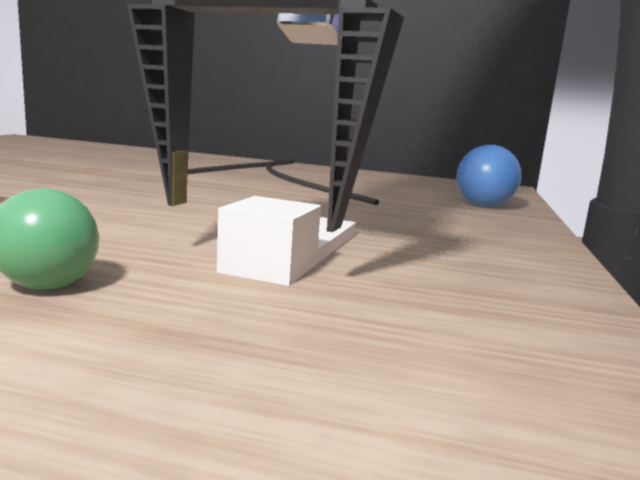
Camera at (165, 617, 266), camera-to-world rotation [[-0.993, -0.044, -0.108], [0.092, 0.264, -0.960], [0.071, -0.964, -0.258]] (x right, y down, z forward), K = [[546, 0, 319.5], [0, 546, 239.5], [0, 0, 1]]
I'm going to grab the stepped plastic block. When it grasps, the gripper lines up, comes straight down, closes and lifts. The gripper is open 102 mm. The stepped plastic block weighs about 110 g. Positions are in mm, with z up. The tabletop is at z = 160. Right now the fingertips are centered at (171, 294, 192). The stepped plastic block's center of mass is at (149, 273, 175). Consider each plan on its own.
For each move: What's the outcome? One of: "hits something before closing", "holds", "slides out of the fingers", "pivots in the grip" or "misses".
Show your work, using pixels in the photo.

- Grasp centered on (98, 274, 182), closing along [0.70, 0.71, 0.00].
Open fingertips: (313, 241) and (403, 219)
Their height above the table: 22 mm
Way in: a finger hits the stepped plastic block at (306, 213).
Answer: hits something before closing

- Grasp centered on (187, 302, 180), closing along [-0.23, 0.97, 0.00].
Open fingertips: (210, 218) and (237, 264)
Their height above the table: 20 mm
Way in: clear.
The fingers overlap it by 19 mm from their tips.
They meet a corner or a slope.
That's too steep for friction to hold.
Answer: slides out of the fingers

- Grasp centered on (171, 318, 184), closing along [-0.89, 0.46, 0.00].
Open fingertips: (173, 225) and (332, 255)
Their height above the table: 24 mm
Way in: clear.
The fingers overlap it by 15 mm from their tips.
Width at the pads: 46 mm
Once gripped, the pads press on it head-on.
Weight: about 110 g
Center of mass: (284, 237), 46 mm horizontally from the middle of where it's gripped
The pads can hold that.
Answer: holds
